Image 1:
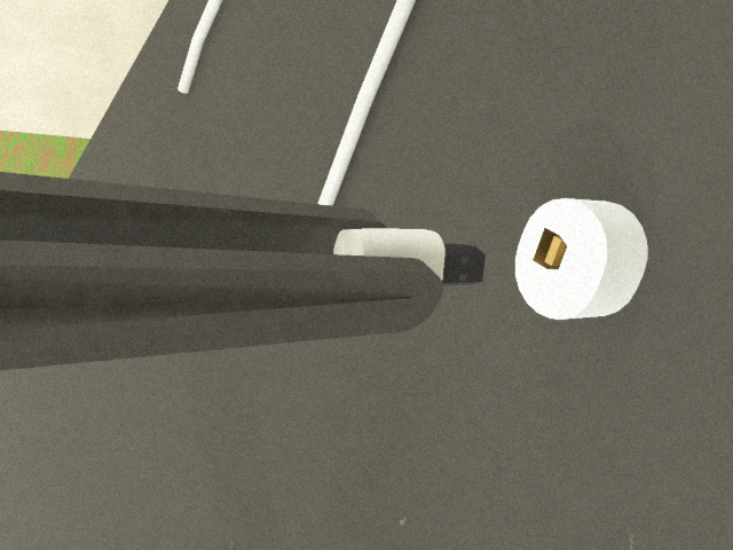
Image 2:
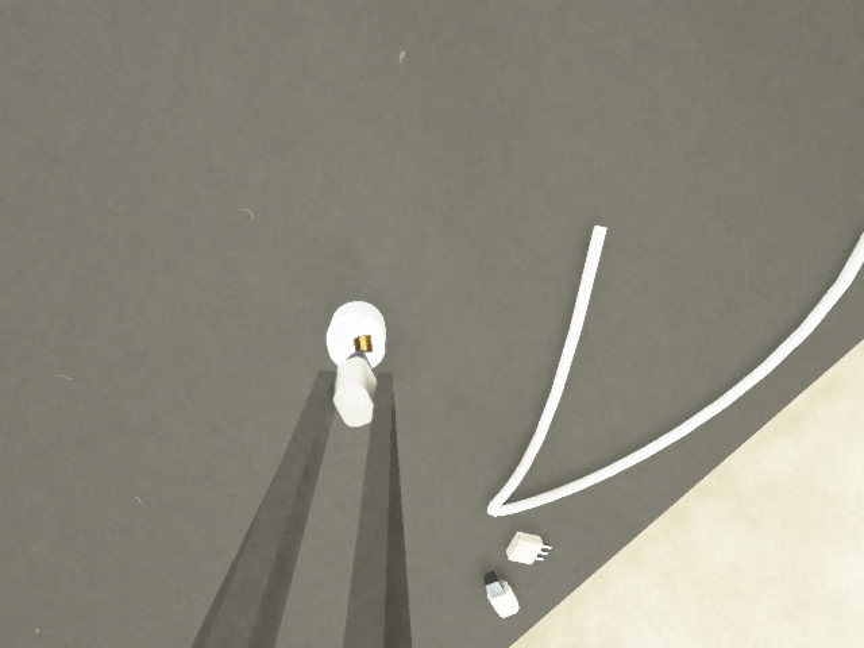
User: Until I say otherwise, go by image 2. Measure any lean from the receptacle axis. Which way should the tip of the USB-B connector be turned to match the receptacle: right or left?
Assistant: Right
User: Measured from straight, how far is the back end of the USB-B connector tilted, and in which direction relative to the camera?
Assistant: 2°, toward the camera
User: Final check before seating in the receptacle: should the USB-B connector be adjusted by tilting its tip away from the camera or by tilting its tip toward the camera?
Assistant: It should be adjusted by tilting its tip 2° toward the camera.
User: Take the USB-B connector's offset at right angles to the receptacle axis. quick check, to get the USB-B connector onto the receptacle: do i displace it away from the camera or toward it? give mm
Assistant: away from the camera, 3.5 mm
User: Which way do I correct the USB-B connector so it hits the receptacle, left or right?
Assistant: right
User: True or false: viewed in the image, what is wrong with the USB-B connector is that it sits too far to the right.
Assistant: False
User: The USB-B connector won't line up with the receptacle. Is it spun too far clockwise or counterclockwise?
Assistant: It's spun 16° too far counterclockwise.
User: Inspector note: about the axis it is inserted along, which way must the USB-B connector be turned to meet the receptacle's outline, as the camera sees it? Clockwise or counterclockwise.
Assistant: clockwise
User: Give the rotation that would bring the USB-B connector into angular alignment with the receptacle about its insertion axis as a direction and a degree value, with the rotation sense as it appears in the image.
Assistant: clockwise 16 deg
